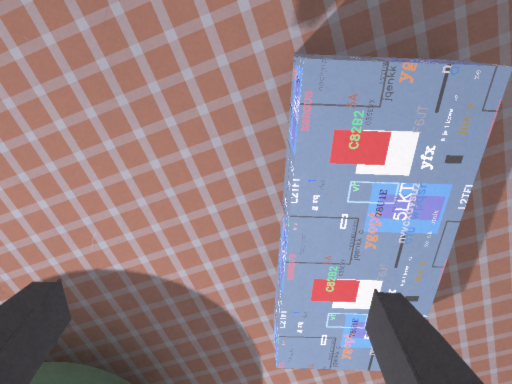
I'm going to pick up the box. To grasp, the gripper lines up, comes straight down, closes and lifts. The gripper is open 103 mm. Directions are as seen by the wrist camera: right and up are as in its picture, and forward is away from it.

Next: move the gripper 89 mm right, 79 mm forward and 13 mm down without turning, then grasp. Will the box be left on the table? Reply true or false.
true

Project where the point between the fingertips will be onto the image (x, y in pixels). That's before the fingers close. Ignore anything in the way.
(388, 280)

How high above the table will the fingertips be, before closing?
19 mm
